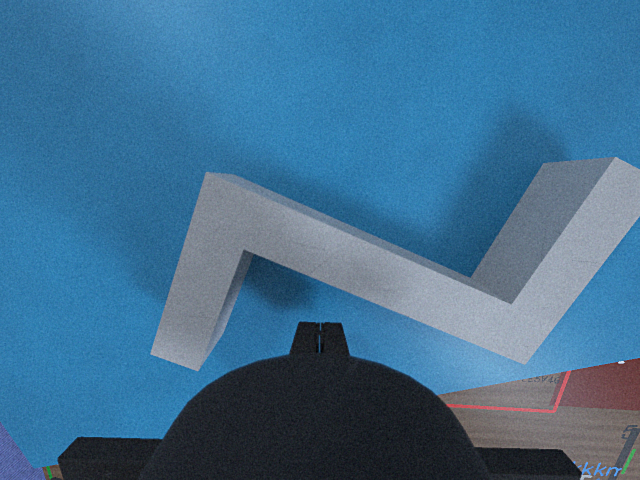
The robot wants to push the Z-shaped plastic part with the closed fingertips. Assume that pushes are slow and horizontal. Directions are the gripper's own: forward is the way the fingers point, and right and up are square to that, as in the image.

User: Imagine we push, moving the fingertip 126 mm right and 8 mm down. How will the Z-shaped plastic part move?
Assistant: It slides along with almost no turn.

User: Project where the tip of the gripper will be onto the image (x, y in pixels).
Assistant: [575, 355]

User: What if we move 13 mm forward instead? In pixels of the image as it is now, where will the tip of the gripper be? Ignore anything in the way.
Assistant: [320, 320]
